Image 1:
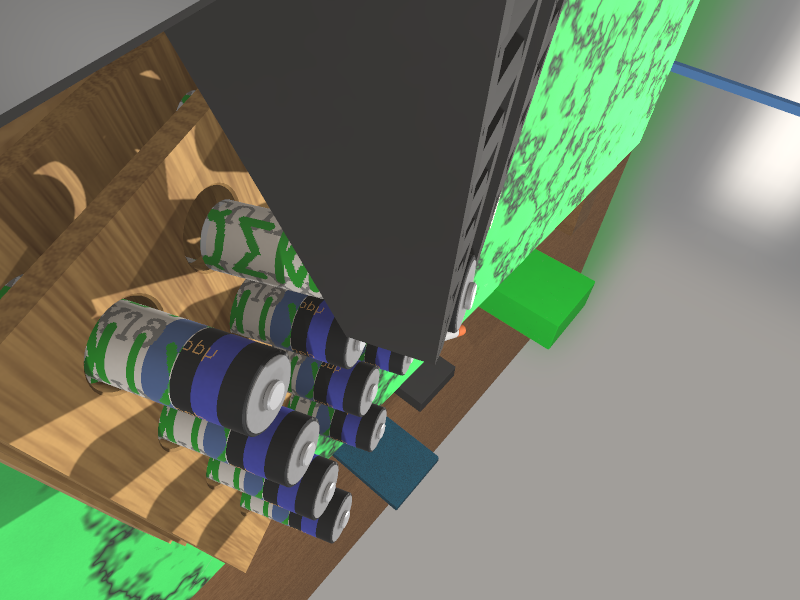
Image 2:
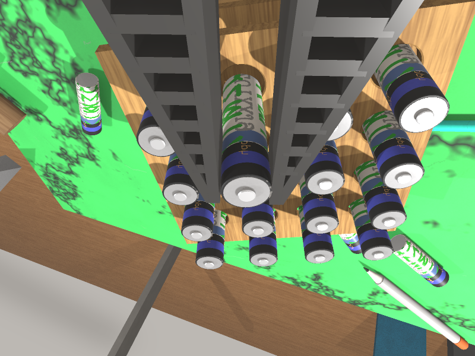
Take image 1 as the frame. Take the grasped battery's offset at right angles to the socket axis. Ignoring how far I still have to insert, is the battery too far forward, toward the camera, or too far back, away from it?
It's too far back.

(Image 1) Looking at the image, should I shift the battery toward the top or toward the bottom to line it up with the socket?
Shift it toward the top of the image.
